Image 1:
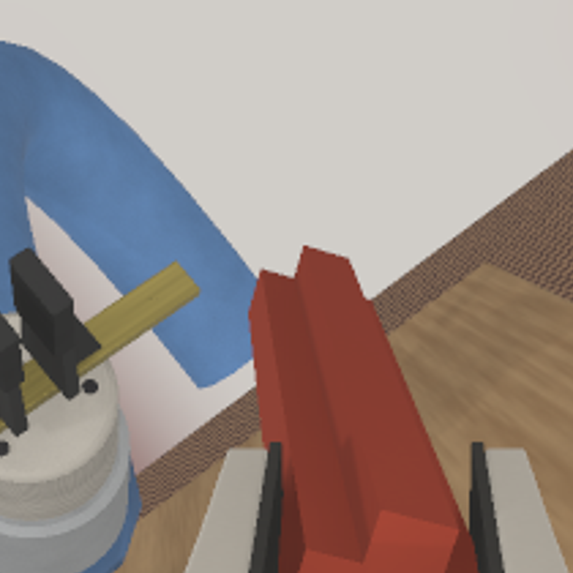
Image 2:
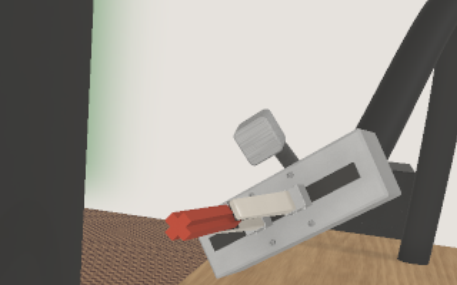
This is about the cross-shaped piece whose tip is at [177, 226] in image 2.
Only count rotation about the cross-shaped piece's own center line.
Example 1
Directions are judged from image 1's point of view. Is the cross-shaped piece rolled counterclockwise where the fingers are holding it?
no
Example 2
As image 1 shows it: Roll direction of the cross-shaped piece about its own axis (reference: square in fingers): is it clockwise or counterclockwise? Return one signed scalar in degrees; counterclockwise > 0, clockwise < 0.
-17
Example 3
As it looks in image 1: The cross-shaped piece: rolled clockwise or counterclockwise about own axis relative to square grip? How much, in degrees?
17 degrees clockwise
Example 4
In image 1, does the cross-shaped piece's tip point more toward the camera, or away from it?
away
